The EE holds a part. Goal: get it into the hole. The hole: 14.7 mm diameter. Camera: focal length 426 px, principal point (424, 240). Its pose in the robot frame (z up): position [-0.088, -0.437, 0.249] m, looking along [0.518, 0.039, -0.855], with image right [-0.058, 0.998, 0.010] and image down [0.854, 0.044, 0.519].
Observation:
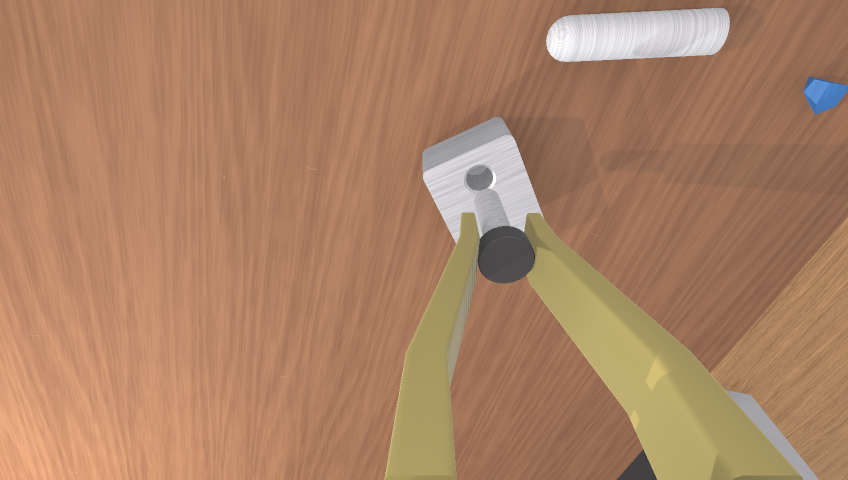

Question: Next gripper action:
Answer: It's lined up and straight, so slide it straight in.
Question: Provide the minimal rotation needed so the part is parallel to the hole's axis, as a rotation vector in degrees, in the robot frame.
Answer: [0, 0, 0]
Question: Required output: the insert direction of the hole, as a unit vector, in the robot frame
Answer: [0.00, 0.00, -1.00]
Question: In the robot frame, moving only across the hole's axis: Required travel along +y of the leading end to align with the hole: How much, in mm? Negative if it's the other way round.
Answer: 0.0
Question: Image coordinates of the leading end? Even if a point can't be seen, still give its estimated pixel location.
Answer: (486, 199)
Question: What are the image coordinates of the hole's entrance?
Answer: (479, 179)
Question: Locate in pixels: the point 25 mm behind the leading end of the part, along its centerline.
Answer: (494, 223)
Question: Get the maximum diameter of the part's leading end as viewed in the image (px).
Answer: 20 px
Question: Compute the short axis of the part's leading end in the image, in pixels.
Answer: 17 px
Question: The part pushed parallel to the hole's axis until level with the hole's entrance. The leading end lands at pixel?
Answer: (480, 178)
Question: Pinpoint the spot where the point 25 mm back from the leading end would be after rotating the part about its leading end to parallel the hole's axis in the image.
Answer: (493, 224)
